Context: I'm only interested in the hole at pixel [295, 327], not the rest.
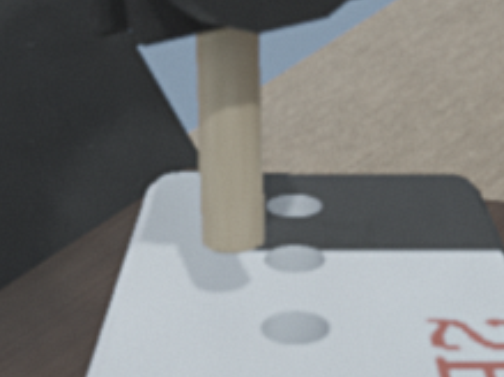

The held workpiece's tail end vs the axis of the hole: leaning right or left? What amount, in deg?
left, 1°
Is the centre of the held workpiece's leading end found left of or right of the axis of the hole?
left
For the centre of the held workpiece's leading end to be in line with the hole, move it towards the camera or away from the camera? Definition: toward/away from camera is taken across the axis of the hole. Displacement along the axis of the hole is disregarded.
towards
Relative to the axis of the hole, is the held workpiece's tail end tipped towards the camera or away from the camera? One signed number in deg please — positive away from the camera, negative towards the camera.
6
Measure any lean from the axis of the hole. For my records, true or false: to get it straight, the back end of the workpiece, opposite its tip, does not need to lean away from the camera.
True
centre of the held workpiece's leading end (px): (232,245)
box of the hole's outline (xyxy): [260, 310, 330, 345]
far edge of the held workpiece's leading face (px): (233,237)
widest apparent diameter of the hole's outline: 70 px
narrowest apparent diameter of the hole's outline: 34 px
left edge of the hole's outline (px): (260,327)
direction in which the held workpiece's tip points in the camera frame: [0.01, 0.98, 0.21]
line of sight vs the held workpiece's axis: 71°
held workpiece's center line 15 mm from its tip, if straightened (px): (230,89)
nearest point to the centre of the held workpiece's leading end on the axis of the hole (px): (296,267)
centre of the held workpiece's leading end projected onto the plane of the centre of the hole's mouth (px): (233,304)
